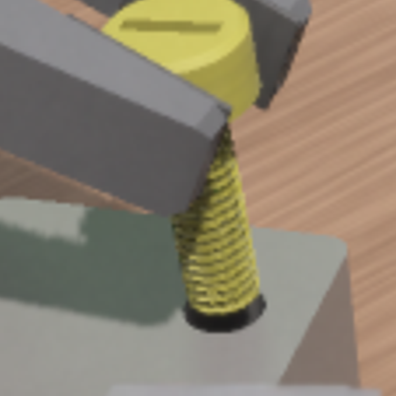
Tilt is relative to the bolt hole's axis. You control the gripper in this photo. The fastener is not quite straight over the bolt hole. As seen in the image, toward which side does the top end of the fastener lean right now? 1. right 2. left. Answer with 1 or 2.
2
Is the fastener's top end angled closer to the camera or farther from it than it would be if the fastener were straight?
It's angled farther from the camera.
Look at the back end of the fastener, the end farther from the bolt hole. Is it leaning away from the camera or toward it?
Away
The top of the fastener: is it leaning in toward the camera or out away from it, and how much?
Out away from the camera, 2 degrees
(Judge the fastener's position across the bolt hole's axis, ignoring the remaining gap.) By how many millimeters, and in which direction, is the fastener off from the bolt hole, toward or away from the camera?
1.3 mm toward the camera
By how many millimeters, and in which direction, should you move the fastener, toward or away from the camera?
1.3 mm away from the camera
